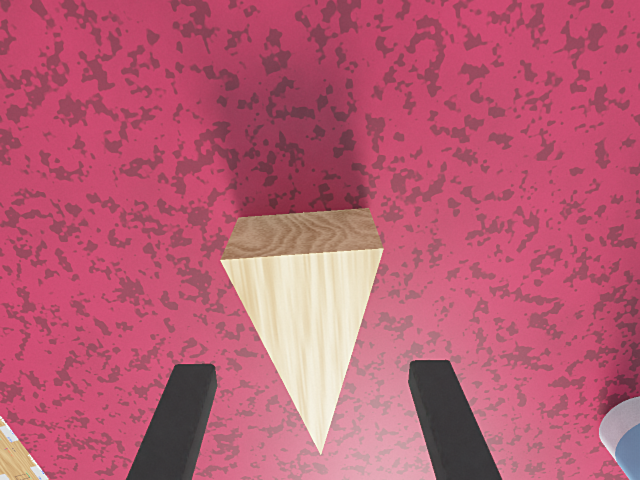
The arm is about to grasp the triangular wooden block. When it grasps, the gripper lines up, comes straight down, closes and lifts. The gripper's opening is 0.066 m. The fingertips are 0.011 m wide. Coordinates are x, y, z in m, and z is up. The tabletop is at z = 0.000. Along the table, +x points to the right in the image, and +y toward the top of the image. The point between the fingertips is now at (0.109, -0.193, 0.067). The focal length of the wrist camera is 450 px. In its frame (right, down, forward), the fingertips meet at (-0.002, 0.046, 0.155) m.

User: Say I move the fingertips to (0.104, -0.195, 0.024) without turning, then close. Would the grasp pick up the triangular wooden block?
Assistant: Yes.

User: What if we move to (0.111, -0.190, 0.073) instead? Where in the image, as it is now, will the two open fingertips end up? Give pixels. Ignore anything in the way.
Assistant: (217, 380) and (418, 377)

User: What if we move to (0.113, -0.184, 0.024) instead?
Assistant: (243, 289) and (399, 287)
